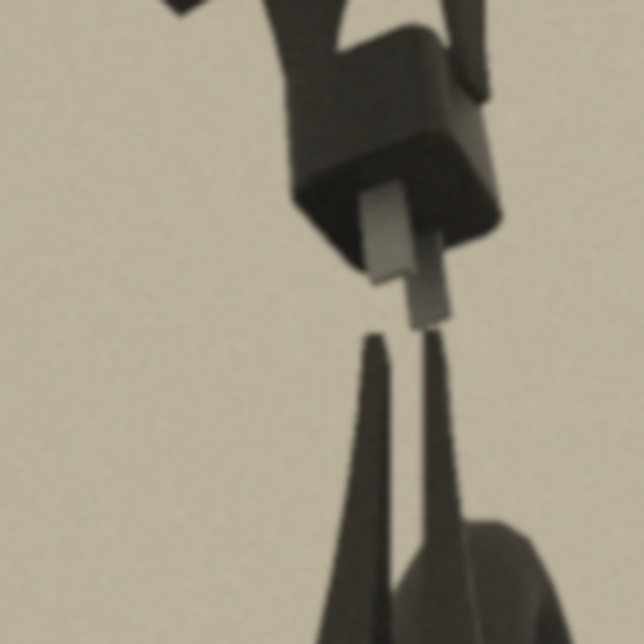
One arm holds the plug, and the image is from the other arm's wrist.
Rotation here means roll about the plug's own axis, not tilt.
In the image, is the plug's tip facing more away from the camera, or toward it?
toward
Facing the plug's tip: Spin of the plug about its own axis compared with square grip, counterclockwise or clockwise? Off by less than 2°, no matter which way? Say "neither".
clockwise
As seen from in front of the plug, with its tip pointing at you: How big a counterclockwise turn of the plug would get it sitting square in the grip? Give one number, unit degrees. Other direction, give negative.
8
